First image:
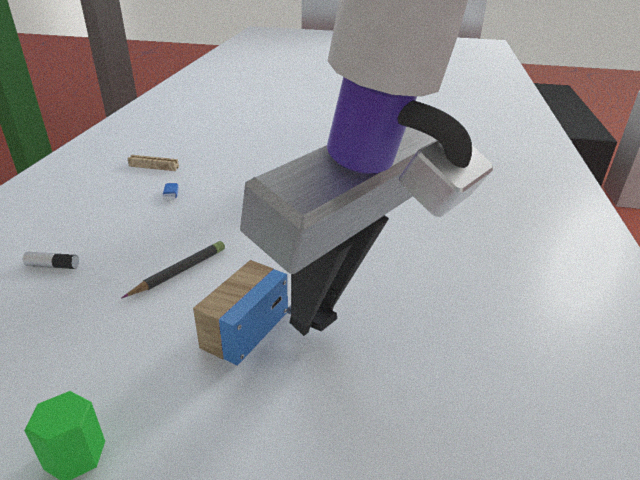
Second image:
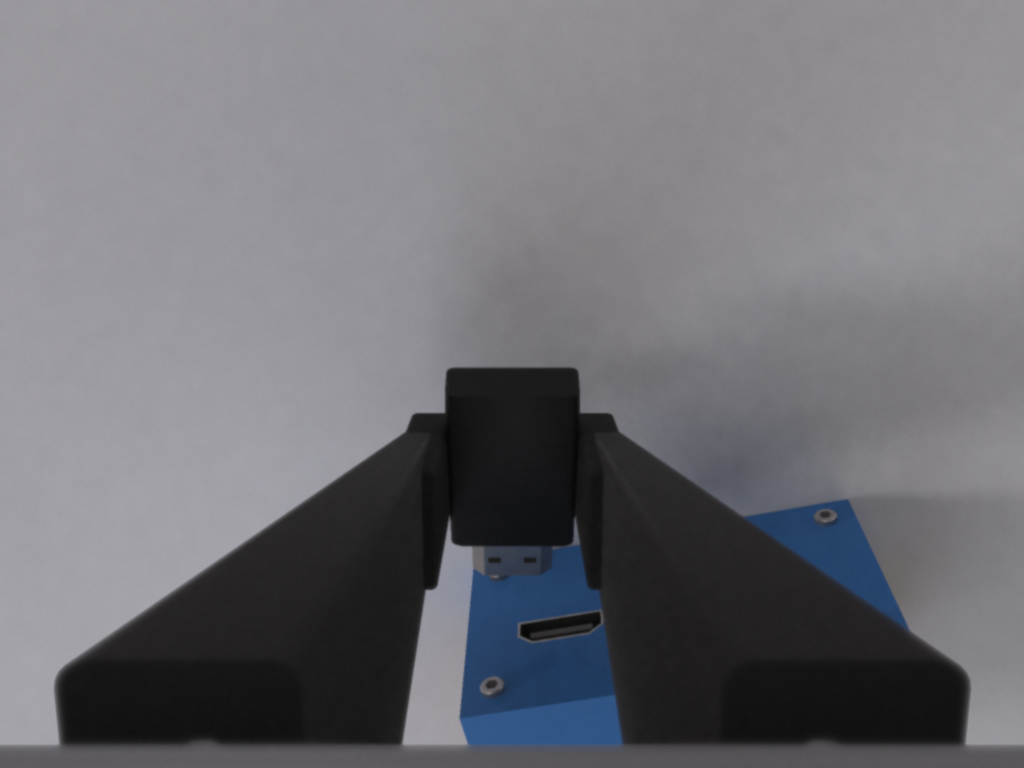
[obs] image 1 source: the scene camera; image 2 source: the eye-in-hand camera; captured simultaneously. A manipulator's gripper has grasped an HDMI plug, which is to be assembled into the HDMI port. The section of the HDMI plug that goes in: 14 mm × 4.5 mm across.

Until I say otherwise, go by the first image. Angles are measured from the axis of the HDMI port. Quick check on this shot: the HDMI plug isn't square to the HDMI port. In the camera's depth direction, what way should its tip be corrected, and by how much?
Toward the camera, 18°

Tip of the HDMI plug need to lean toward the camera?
Yes

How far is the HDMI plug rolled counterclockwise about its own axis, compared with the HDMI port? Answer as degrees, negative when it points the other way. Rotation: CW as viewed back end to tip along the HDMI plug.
0

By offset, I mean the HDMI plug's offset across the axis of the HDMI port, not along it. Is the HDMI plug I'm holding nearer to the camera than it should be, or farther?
It's farther than it should be.

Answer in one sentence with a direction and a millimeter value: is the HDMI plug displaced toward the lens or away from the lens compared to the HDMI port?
It is displaced 7.5 mm away from the lens.

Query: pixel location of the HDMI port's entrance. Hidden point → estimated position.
[276, 302]

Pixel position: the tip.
[292, 306]

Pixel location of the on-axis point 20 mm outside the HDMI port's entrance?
[296, 310]

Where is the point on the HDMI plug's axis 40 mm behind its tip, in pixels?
[326, 320]

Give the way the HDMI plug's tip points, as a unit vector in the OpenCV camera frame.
[-0.73, -0.20, 0.66]

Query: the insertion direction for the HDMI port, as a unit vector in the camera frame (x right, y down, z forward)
[-0.87, -0.28, 0.40]

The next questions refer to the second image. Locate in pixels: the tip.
[512, 566]

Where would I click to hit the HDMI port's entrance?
[560, 627]

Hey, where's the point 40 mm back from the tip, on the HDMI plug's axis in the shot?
[512, 393]

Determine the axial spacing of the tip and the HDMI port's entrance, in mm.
11.5 mm

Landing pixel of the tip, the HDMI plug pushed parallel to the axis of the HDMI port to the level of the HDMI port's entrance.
[526, 617]

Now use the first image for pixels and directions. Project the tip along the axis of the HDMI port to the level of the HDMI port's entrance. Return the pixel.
[280, 302]

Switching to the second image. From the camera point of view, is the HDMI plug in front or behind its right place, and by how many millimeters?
Behind, 5.4 mm

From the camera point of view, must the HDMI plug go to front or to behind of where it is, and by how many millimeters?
To front, 5.4 mm

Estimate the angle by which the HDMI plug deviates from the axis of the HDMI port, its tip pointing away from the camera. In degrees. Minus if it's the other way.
14
